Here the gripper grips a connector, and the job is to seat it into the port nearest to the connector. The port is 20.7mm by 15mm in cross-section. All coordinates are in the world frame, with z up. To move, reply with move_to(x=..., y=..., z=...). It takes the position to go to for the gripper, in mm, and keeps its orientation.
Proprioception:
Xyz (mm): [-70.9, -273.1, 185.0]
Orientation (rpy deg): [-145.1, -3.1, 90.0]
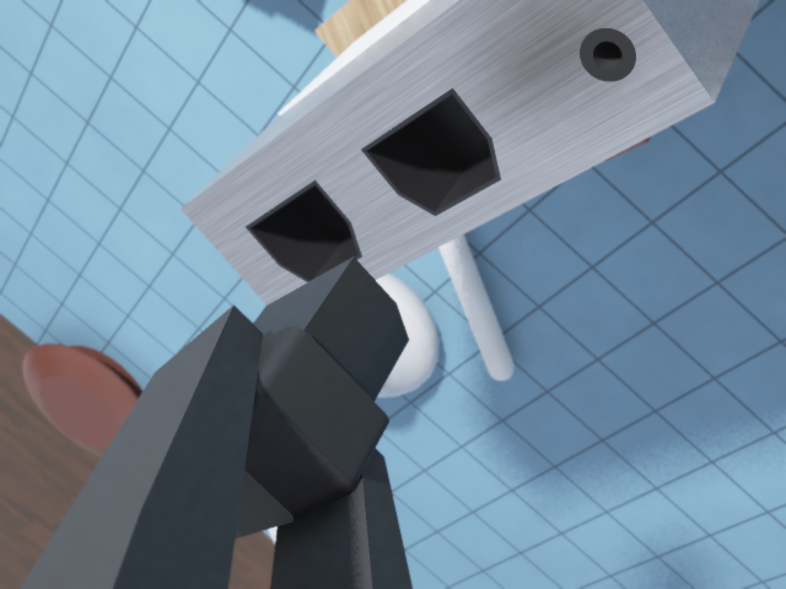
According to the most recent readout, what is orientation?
[-145.1, -3.1, 90.0]
